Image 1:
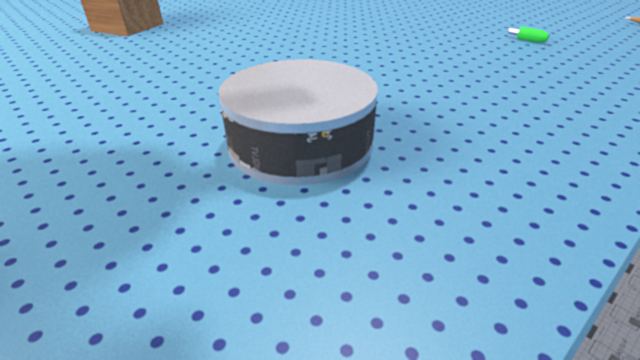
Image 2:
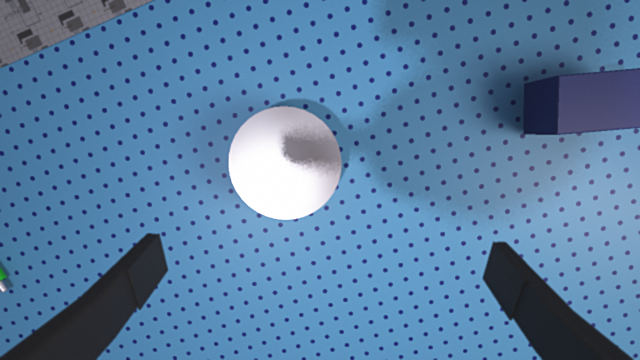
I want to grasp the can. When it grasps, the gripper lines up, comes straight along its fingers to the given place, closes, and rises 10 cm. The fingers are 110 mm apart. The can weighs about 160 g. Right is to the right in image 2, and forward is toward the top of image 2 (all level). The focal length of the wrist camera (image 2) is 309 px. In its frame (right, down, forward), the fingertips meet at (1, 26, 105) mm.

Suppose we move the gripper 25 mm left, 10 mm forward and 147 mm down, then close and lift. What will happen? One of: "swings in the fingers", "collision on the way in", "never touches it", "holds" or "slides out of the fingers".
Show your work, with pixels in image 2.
Open fingertips: (226, 169) and (363, 172)
Their height above the table: 19 mm
Way in: clear.
The fingers overlap it by 19 mm from their tips.
Width at the pads: 84 mm
Once gripped, the pads press on it head-on.
Weight: about 160 g
Center of mass: (287, 162)
The pads can hold that.
Answer: holds
